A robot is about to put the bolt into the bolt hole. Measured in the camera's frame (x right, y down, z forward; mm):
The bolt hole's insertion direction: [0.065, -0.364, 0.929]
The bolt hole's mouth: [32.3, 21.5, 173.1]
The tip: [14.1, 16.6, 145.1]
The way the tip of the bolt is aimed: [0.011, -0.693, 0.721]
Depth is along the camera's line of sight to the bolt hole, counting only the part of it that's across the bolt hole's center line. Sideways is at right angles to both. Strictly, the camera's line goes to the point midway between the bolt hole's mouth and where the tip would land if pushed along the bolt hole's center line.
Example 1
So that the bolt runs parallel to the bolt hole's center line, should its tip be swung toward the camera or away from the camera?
Away
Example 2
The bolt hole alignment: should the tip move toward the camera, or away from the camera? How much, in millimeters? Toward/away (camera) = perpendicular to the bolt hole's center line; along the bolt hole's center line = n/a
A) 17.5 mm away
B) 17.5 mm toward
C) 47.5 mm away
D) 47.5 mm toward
A
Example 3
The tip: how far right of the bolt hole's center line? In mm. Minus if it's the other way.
-13.6
